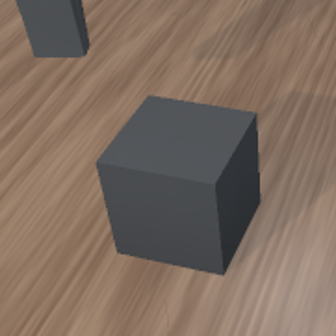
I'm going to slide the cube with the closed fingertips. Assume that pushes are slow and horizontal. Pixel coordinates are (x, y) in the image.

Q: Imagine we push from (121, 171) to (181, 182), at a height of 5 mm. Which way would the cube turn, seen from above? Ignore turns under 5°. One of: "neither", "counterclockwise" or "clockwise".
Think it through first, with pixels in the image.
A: In the image, it goes mostly right.
The center of mass is at (185, 184). Projected to the push's height, it's at (190, 217).
The push's line passes above the center of mass.
Pushing right, above the center of mass, turns it clockwise.
Answer: clockwise
